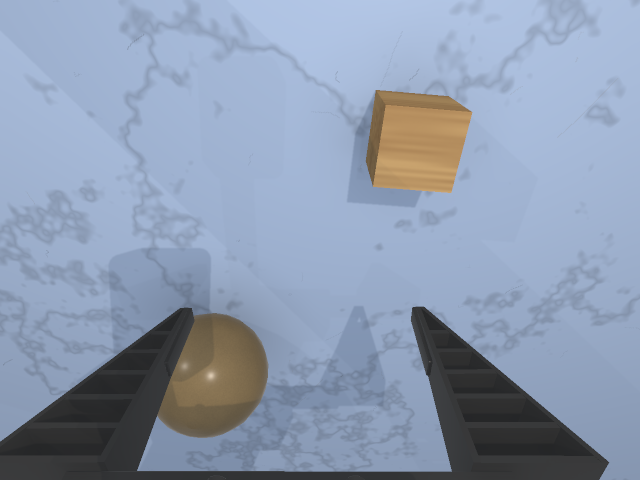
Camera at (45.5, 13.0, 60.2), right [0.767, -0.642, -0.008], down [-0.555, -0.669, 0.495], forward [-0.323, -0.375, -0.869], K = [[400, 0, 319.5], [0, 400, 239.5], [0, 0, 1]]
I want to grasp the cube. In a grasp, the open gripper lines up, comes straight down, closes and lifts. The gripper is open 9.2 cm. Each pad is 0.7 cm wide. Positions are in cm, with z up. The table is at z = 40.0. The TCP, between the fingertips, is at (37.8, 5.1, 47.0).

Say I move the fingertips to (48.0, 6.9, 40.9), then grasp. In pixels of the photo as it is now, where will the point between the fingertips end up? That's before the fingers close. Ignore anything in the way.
(451, 90)

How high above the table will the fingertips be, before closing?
0.9 cm

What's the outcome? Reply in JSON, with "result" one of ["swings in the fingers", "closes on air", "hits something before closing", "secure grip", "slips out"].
{"result": "slips out"}

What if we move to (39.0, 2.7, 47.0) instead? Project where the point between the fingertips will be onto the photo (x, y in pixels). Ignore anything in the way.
(358, 332)

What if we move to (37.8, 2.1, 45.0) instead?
(343, 322)
